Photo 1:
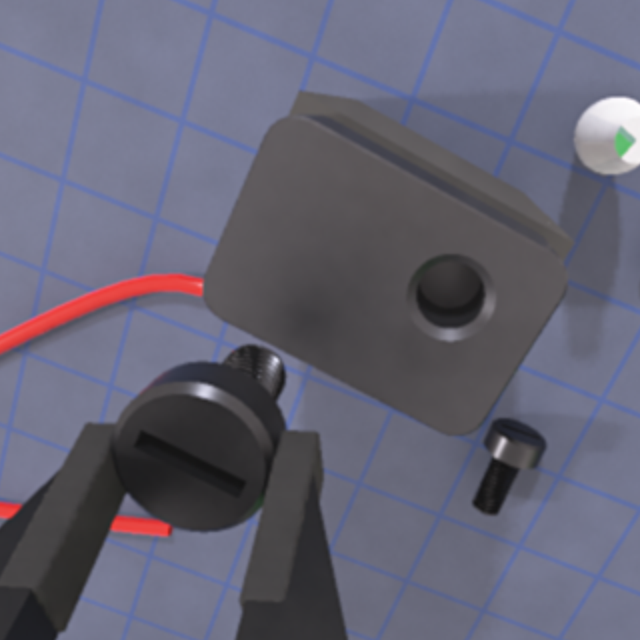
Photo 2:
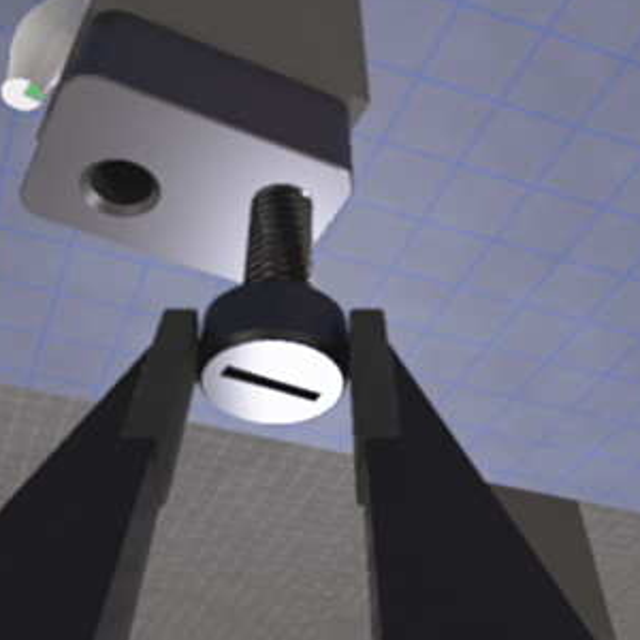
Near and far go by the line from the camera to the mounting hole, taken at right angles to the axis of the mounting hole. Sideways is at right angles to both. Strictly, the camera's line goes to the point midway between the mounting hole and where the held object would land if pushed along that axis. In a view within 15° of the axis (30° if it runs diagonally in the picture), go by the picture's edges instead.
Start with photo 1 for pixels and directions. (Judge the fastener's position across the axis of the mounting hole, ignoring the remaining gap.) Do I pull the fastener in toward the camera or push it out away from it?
Pull it in toward the camera, 23.0 mm.

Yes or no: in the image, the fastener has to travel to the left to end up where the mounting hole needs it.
No

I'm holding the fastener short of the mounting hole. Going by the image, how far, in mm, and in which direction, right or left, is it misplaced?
28.6 mm, left

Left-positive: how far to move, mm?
-28.6 mm
